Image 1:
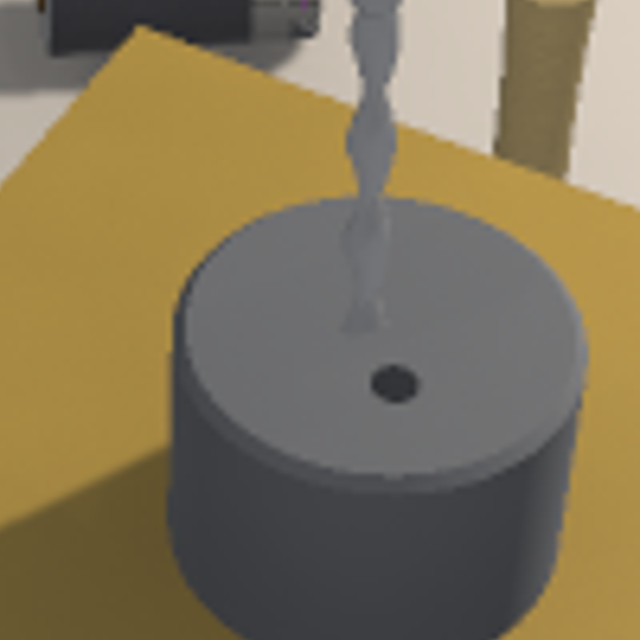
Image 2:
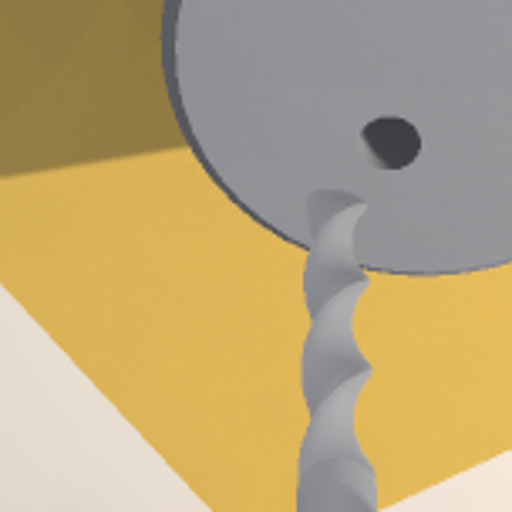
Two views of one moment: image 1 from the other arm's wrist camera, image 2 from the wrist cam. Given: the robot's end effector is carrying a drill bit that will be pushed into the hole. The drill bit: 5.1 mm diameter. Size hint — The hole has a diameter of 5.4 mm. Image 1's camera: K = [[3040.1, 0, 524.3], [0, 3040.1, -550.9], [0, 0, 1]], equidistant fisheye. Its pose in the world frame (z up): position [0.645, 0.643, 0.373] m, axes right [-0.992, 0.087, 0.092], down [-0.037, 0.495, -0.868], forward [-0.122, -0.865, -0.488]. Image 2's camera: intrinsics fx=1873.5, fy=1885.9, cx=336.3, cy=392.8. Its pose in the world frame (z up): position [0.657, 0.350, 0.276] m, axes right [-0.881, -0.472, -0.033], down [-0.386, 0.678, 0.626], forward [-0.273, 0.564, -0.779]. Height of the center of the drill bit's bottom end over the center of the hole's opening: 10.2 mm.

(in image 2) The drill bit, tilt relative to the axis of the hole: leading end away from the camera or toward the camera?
Away
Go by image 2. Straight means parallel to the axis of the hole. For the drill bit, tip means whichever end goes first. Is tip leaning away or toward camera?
away
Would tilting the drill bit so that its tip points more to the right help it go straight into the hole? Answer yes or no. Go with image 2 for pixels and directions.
yes
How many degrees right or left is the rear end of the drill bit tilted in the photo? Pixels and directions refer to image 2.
2° right.
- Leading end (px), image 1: (363, 326)
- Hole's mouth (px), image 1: (395, 384)
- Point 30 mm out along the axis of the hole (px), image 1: (415, 178)
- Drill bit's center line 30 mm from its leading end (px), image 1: (372, 88)
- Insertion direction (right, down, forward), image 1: [-0.09, 0.87, 0.49]
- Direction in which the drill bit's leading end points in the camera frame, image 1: [-0.06, 0.92, 0.39]
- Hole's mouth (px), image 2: (389, 143)
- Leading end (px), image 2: (336, 202)
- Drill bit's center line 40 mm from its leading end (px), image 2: (336, 486)
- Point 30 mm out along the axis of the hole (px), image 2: (385, 358)
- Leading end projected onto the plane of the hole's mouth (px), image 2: (340, 136)
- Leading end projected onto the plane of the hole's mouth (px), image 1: (357, 393)
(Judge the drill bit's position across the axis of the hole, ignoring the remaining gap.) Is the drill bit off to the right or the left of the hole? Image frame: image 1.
It's off to the left.
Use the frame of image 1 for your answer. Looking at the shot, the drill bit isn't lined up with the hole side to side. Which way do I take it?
Right
